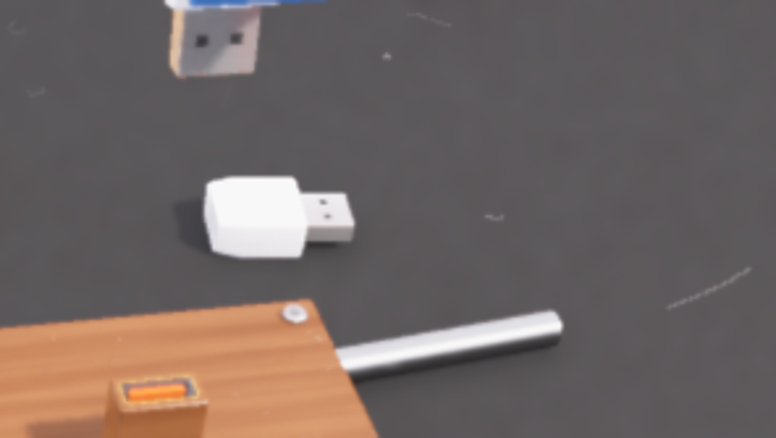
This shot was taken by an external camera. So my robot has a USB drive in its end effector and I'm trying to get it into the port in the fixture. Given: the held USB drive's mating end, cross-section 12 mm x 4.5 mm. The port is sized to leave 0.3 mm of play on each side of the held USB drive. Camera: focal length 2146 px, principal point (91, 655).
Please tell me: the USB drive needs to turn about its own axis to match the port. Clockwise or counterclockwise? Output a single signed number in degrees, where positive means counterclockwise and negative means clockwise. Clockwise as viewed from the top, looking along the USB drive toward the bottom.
1
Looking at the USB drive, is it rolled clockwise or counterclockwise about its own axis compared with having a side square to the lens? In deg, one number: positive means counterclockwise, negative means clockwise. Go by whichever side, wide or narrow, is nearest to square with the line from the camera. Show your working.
Across its bottom, its midline runs from (173, 71) to (249, 66)
Square to the camera, that would run from (171, 64) to (251, 72)
So it's rolled about 19° counterclockwise
=> 19
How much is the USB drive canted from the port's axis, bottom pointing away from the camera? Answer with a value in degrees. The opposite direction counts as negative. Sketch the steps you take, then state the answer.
Bottom at (211, 68)
10 mm back along its center line: (218, 5)
If it were straight, that would be at (220, 9)
The difference has a component of 3.7 px away from the camera
At about 3.64 px/mm, that's 3.7 / 3.64 = 1.0 mm
Its top leans asin(1.0 / 10) = 6° that way, so its bottom points towards the camera
=> -6
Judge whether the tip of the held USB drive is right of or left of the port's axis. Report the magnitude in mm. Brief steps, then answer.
Bottom at (211, 68), port at (159, 390)
Gap along the axis ≈ 63.4 mm
Pushed straight in, it lands at (164, 389)
Its miss has a component of 5.7 px right
Scale that way ≈ 5.83 px/mm
Offset = 5.7 / 5.83 = 1.0 mm
=> 1.0 mm right
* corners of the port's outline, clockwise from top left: (119, 383), (190, 376), (198, 396), (127, 403)
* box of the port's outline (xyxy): [119, 376, 198, 403]
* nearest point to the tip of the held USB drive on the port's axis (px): (204, 69)
